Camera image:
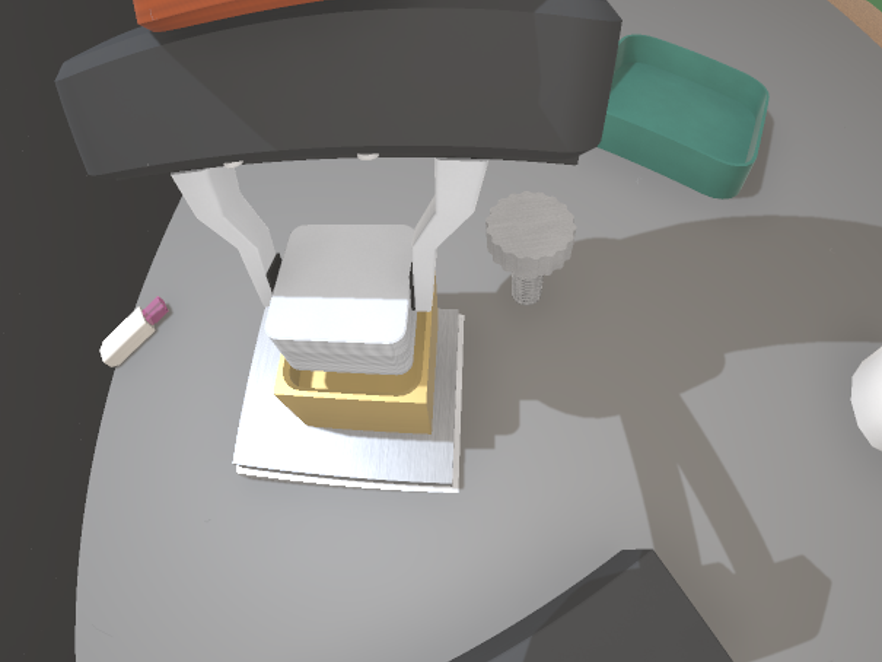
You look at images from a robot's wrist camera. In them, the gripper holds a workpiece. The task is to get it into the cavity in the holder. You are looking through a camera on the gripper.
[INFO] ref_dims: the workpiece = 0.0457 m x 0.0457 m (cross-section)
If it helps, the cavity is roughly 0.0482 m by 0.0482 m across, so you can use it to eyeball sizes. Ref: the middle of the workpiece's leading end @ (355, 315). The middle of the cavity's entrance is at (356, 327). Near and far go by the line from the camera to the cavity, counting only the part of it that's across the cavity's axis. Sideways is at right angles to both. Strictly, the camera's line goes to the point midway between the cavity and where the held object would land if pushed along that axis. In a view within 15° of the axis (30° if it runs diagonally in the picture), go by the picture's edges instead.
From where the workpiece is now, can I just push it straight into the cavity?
No. Move the workpiece 1 mm to the left and 2 mm toward the viewer. Then push it straight in.
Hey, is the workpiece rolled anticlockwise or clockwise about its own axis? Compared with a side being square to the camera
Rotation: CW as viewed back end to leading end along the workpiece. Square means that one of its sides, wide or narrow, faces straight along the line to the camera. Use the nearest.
Clockwise
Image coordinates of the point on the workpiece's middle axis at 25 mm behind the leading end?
(341, 277)
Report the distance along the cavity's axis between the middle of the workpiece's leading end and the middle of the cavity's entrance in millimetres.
4 mm
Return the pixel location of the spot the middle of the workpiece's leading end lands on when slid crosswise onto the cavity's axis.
(353, 322)
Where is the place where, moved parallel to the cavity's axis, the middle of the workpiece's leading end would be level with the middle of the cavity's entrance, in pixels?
(357, 321)
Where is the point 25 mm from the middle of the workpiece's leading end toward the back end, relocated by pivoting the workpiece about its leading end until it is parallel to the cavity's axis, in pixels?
(341, 277)
